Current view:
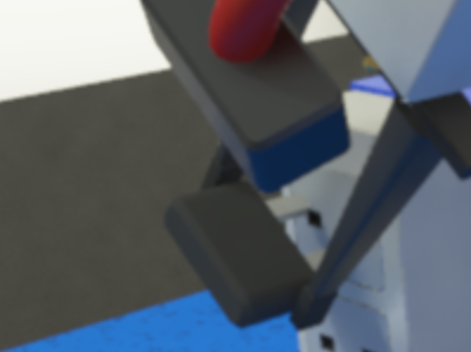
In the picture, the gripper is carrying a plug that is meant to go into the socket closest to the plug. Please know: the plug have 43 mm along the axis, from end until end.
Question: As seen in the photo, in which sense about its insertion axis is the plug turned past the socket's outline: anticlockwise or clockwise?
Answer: clockwise
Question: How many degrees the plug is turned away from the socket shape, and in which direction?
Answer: 39.4° clockwise
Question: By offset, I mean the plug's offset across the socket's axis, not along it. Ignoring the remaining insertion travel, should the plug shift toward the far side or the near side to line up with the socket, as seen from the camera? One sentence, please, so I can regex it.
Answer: It should shift toward the near side.
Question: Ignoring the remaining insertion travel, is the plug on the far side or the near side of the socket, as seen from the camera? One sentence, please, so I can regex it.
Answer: It is on the far side.
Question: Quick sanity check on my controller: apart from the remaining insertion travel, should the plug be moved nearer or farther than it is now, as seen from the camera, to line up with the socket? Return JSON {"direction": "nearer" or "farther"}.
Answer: {"direction": "nearer"}
